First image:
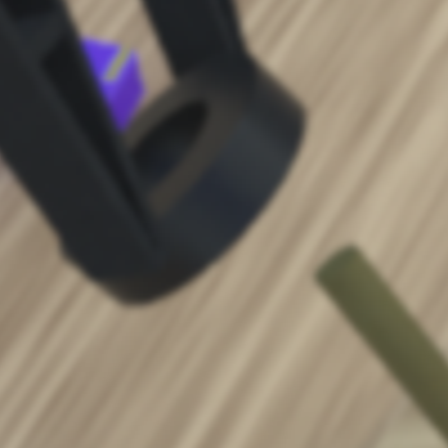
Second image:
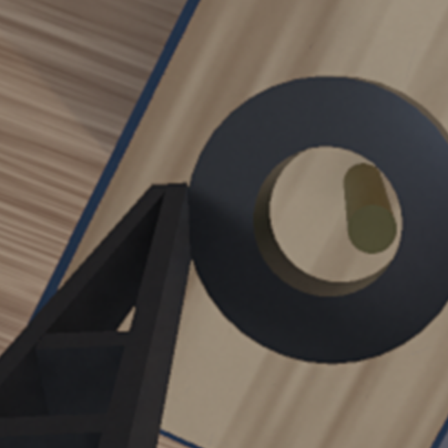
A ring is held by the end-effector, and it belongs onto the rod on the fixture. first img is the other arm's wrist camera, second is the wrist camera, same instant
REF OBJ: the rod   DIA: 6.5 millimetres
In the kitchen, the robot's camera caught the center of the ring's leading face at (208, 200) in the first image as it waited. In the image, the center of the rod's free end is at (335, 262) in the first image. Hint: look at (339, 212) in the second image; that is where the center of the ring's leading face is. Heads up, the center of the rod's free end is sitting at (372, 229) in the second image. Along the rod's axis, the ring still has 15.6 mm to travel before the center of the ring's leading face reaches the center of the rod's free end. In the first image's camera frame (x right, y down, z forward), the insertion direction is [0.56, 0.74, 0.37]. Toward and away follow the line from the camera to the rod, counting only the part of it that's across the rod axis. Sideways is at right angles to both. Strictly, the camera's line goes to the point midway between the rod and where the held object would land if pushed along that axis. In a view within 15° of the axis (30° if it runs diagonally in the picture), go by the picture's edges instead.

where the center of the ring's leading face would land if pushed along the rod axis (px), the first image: (290, 301)
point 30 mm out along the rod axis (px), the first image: (175, 62)
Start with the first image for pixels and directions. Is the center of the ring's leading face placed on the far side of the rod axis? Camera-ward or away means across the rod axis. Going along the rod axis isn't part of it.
no
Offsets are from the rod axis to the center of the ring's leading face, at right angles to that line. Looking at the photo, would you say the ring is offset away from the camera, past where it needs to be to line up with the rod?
No
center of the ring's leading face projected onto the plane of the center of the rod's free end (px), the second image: (337, 189)
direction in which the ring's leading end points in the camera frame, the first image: [0.63, 0.61, 0.48]
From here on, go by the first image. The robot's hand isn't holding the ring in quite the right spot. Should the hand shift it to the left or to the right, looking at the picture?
It should shift it to the right.
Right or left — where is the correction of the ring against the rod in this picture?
Right
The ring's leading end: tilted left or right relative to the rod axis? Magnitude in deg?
right, 8 degrees
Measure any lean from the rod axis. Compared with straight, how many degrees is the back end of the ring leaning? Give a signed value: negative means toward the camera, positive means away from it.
-6°
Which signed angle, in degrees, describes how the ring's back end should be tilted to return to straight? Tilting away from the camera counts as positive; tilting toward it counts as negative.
+6°
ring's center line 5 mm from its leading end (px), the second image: (331, 218)
